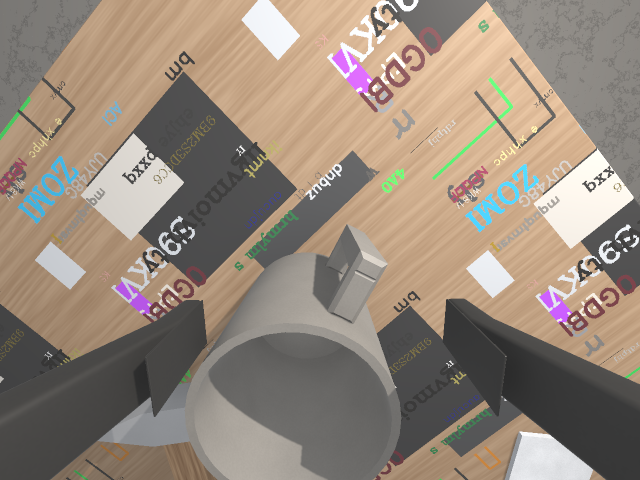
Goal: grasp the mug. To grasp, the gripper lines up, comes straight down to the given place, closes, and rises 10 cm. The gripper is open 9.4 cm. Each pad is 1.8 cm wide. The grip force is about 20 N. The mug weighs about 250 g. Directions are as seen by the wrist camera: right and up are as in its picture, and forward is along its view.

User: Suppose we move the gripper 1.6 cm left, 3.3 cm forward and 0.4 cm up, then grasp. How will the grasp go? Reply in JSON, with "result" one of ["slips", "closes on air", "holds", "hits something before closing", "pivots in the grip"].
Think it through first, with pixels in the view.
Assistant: Open fingertips: (199, 295) and (385, 294)
Their height above the table: 5.5 cm
Way in: clear.
The fingers overlap it by 4.5 cm from their tips.
Width at the pads: 6.4 cm
Once gripped, the pads press on it head-on.
Weight: about 250 g
Center of mass: (307, 332), 2.9 cm horizontally from the middle of where it's gripped
The pads can hold that.
Answer: {"result": "holds"}
